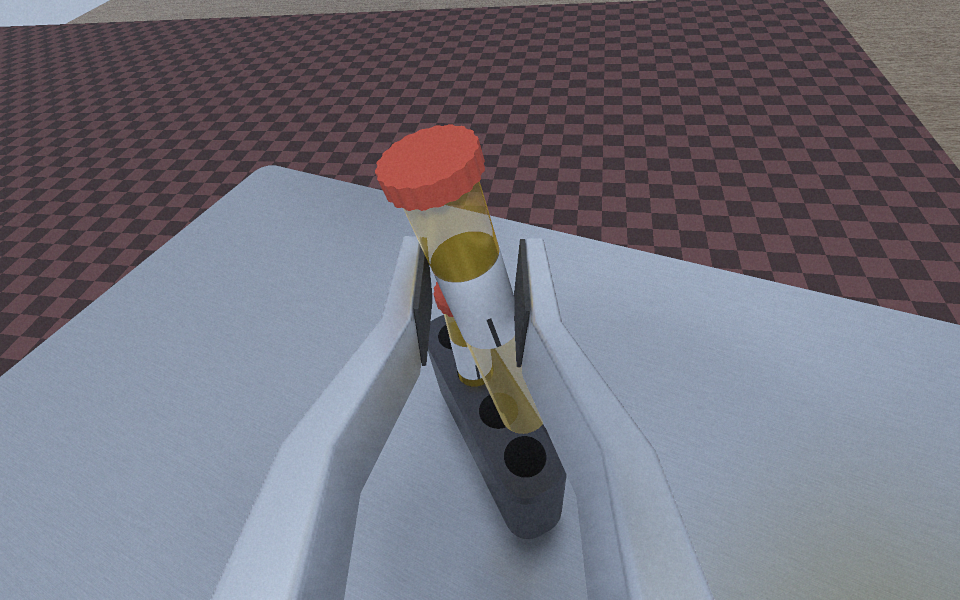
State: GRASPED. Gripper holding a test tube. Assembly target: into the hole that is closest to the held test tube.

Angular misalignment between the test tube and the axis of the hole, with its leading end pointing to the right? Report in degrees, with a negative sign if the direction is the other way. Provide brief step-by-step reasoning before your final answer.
Leading end at [524, 412]
50 mm back along its center line: [495, 337]
If it were straight, that would be at [521, 336]
The difference has a component of 25.3 px to the left
At about 3.28 px/mm, that's 25.3 / 3.28 = 7.7 mm
Its top leans asin(7.7 / 50) = 9° that way, so its leading end points to the right
So: 9

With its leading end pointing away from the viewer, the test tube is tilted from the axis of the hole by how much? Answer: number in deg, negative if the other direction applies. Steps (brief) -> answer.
If it were straight, the test tube would be seen about 27° from end-on
It's seen about 28° from end-on
Its top leans 28 - 27 = 1° away from the viewer, so its leading end points toward the viewer
So: -1
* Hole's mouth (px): [525, 456]
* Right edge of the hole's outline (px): [546, 455]
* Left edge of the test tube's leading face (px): [503, 414]
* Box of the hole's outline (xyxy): [503, 436, 546, 477]
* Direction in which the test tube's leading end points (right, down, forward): [0.25, 0.64, 0.73]
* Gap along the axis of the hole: 40.9 mm
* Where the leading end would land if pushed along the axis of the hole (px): [526, 454]
